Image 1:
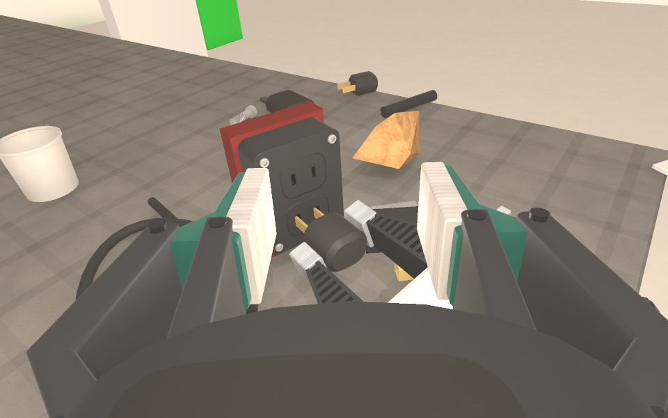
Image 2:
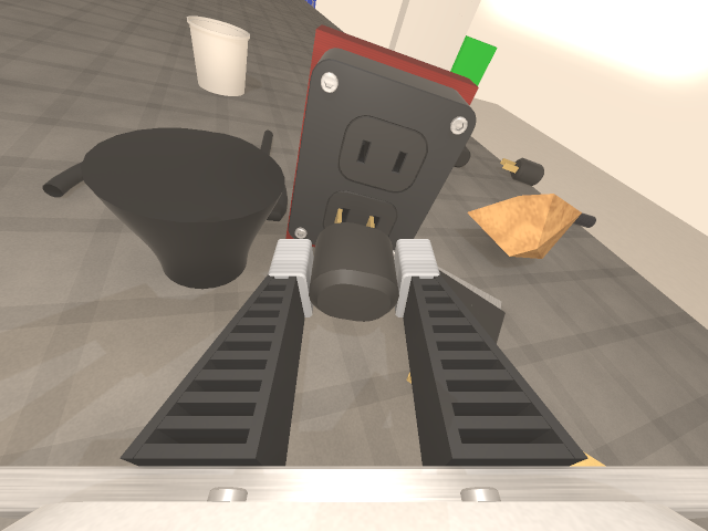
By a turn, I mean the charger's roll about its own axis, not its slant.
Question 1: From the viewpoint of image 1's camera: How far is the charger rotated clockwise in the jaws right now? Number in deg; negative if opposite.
16

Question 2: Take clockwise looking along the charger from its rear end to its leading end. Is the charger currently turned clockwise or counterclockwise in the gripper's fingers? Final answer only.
clockwise

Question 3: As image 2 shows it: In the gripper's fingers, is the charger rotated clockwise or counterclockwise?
clockwise
